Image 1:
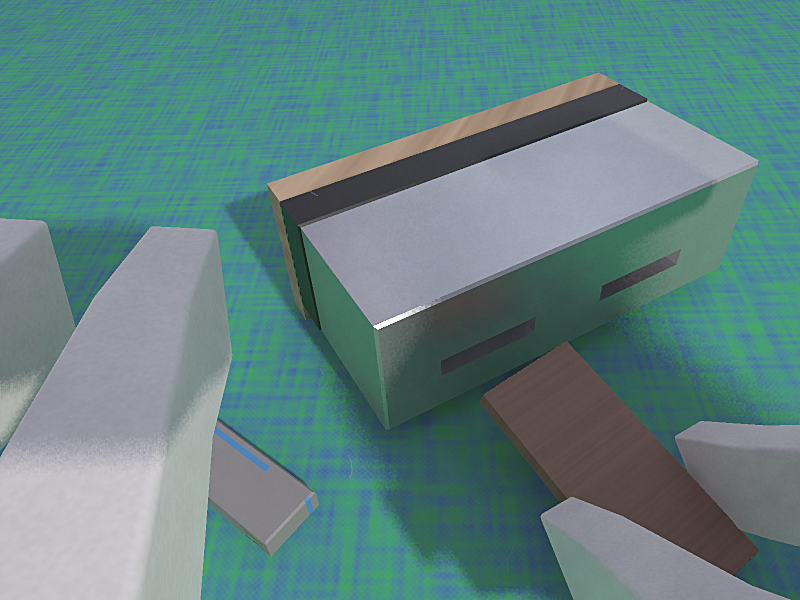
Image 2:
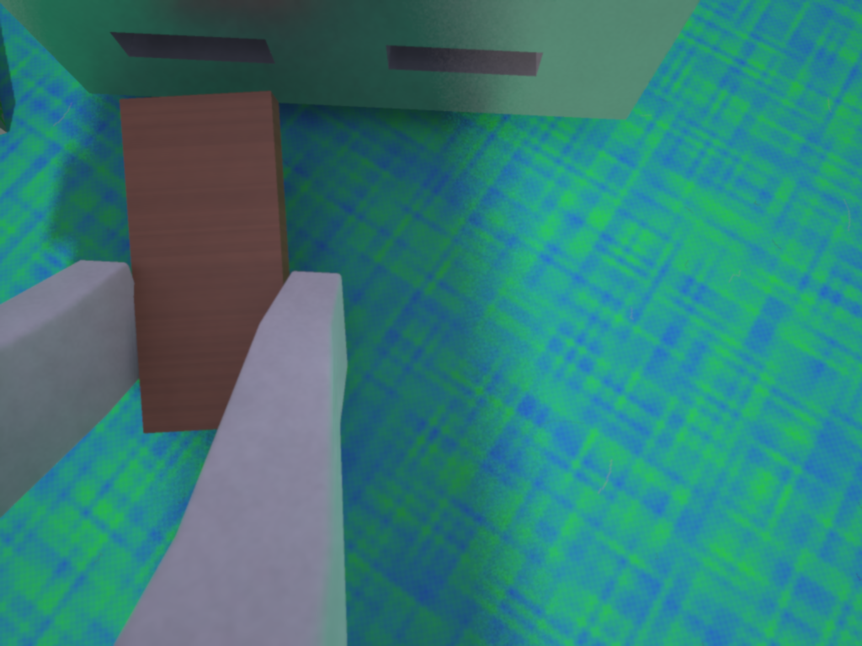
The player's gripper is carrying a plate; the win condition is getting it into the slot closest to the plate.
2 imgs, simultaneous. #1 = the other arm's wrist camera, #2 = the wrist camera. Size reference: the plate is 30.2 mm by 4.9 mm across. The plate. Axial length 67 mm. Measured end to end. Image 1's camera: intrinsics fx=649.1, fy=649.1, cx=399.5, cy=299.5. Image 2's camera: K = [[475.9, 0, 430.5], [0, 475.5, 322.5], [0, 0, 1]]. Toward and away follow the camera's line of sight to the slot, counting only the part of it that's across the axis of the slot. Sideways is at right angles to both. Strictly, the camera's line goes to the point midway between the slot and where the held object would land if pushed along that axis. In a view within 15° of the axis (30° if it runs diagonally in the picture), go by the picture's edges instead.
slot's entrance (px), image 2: [194, 48]
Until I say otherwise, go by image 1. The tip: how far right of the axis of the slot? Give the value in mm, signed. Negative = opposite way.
+2.5
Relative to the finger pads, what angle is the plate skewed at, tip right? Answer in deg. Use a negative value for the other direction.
-6
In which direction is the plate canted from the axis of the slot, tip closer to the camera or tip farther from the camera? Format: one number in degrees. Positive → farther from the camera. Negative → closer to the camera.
-16
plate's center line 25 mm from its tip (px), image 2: [209, 222]
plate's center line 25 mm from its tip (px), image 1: [586, 444]
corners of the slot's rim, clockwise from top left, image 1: [441, 361], [535, 316], [533, 332], [441, 376]
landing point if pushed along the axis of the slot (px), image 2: [210, 50]
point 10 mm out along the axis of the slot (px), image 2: [186, 89]
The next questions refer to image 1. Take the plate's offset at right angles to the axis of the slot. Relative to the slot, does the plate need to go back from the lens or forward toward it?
Forward toward the lens, 1.9 mm.
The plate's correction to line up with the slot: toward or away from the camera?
Toward
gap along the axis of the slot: 12.0 mm
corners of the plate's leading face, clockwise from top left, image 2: [119, 98], [270, 90], [278, 101], [134, 109]
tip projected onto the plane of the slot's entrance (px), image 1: [498, 342]
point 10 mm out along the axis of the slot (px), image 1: [510, 369]
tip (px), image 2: [201, 99]
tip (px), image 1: [523, 370]
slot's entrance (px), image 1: [489, 346]
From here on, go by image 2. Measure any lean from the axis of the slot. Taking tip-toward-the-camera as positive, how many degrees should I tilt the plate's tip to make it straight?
-9 degrees
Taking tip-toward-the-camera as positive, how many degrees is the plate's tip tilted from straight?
9 degrees
